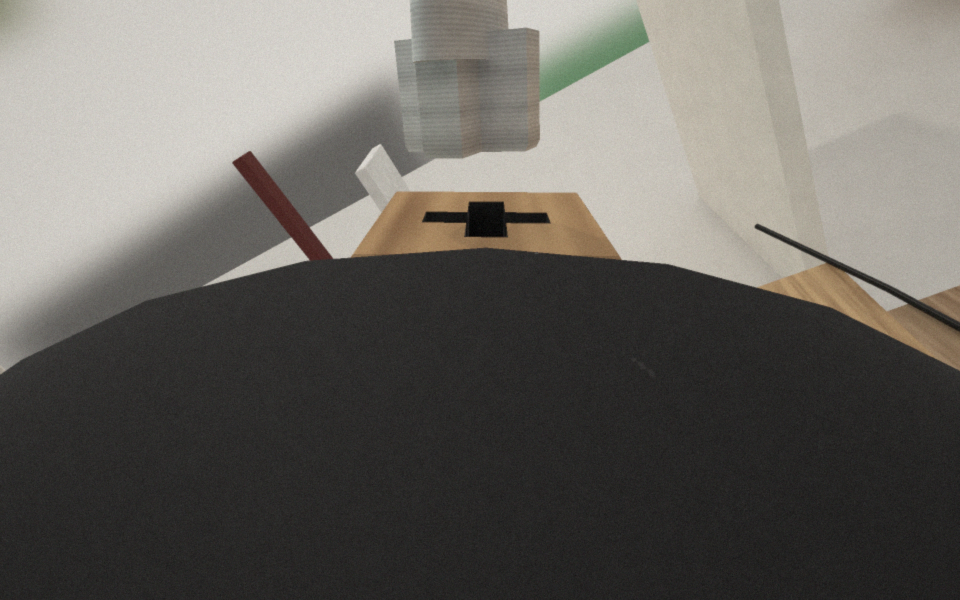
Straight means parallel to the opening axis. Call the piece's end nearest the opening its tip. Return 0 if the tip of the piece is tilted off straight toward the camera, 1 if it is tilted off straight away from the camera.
0
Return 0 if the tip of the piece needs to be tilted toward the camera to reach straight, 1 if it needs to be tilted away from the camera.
1
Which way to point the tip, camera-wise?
Away from the camera.
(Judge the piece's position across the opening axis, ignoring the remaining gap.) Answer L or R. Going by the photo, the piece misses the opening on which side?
L
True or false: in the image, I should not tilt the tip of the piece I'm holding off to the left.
False
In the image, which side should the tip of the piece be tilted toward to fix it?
Left
